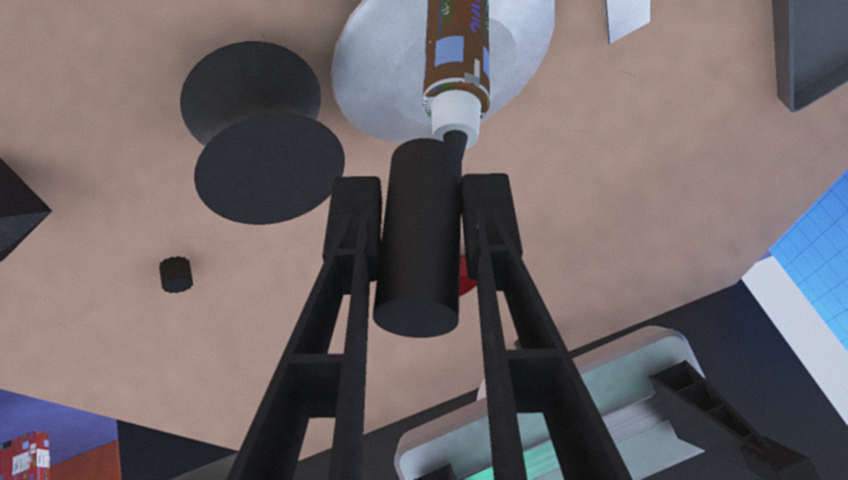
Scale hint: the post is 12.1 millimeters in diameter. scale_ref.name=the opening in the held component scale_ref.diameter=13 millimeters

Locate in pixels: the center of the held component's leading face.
[426, 162]
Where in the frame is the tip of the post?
[454, 158]
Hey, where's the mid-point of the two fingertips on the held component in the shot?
[421, 189]
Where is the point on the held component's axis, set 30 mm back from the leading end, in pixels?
[418, 276]
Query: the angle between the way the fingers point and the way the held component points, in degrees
9 deg
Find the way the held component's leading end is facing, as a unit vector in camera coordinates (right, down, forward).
[0.05, -0.82, 0.57]
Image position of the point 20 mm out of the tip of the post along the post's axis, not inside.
[453, 236]
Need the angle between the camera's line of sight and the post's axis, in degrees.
56 deg
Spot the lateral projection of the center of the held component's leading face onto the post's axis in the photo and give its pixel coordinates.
[454, 169]
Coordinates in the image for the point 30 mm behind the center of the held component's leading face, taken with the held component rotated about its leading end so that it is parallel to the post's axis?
[420, 287]
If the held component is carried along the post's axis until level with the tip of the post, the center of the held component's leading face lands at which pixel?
[427, 151]
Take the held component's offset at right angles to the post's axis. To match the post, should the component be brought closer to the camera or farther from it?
Farther
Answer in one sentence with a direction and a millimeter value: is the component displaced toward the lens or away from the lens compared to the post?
It is displaced 2.7 mm toward the lens.
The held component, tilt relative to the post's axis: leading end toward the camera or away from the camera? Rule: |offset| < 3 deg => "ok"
away
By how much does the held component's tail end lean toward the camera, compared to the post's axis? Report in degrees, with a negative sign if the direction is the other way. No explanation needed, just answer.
10
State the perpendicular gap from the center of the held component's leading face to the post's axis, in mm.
7.0 mm
